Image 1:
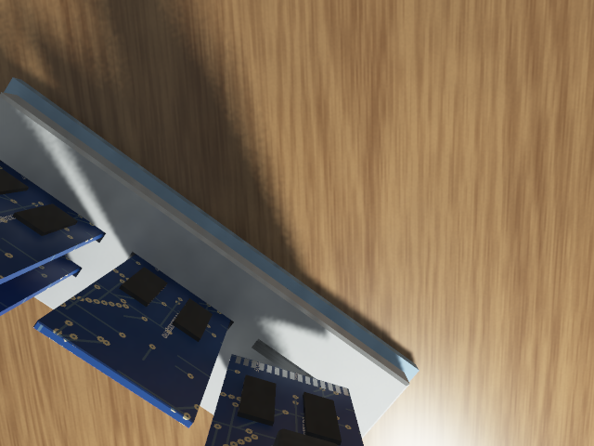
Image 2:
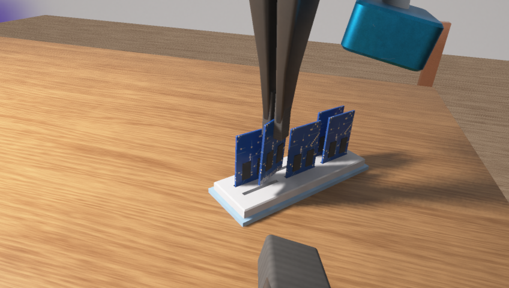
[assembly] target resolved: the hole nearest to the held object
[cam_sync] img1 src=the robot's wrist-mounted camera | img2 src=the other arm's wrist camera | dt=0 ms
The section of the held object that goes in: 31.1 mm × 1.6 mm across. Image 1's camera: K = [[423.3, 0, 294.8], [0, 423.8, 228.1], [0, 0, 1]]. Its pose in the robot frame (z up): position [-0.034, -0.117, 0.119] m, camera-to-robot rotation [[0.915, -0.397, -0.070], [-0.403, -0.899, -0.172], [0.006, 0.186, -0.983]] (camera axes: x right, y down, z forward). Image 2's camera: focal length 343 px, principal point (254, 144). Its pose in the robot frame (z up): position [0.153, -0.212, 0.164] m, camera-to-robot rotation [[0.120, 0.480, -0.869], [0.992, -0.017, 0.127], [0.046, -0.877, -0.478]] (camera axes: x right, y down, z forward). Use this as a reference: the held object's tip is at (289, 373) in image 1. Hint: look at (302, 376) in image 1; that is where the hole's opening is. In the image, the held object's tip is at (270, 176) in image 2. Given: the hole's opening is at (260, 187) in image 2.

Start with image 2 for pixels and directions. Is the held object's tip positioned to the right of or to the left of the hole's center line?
Right

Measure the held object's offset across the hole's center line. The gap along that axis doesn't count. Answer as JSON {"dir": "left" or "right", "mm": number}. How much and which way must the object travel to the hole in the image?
{"dir": "left", "mm": 6.7}

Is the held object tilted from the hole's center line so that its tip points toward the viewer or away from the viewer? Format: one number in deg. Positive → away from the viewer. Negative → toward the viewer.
1

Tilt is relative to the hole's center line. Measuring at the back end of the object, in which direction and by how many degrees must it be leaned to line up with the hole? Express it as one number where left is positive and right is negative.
+2°

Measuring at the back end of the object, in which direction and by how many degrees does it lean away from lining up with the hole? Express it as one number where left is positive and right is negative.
-2°

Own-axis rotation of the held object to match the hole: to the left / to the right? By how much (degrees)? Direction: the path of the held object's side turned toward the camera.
Left, 19°

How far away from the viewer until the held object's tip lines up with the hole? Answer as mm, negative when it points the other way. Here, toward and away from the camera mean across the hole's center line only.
-2.0

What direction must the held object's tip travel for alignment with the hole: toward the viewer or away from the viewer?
Toward
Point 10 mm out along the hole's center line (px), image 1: (303, 396)
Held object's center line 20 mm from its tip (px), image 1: (290, 421)
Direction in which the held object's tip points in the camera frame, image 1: [-0.02, -0.15, 0.99]
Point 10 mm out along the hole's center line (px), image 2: (261, 176)
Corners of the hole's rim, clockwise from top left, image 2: (241, 193), (276, 179), (278, 181), (244, 195)
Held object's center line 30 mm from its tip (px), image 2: (274, 141)
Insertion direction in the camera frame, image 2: [-0.05, 0.88, 0.48]
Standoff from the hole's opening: 9.5 mm
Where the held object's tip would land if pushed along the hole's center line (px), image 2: (269, 186)
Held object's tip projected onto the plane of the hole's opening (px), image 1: (289, 355)
